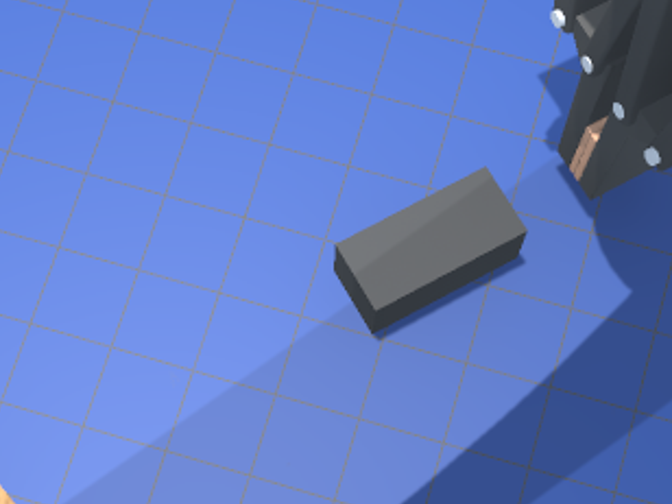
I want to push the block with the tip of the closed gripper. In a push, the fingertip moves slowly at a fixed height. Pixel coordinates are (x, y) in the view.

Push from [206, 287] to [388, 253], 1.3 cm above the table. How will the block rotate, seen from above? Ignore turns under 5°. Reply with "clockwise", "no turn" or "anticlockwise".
no turn
